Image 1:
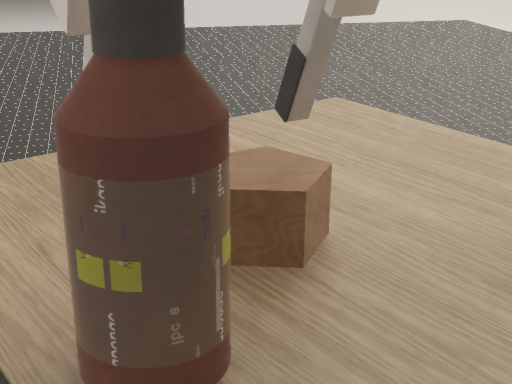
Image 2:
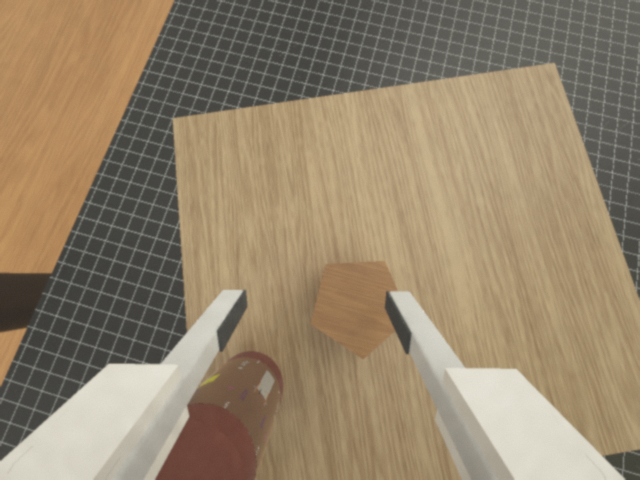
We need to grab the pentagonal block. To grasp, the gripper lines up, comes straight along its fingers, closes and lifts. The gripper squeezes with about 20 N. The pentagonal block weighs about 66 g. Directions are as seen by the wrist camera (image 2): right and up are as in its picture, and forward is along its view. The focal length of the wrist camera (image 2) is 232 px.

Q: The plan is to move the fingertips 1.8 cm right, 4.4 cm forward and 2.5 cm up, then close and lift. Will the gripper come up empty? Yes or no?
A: Yes
